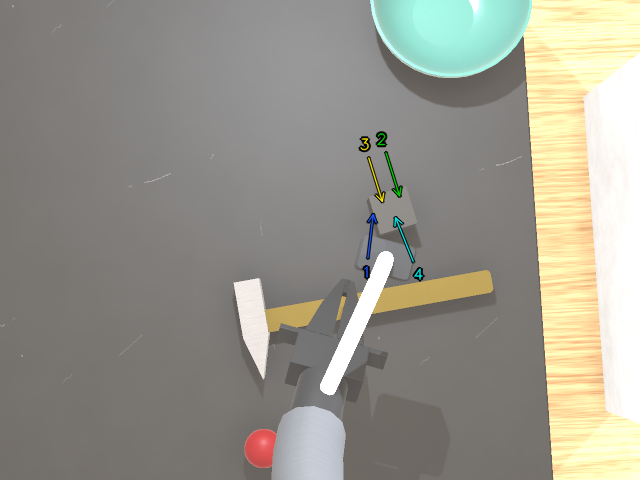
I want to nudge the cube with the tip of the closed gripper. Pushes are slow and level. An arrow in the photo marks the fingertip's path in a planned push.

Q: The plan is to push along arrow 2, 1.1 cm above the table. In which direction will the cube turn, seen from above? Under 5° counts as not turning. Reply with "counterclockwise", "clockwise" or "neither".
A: clockwise
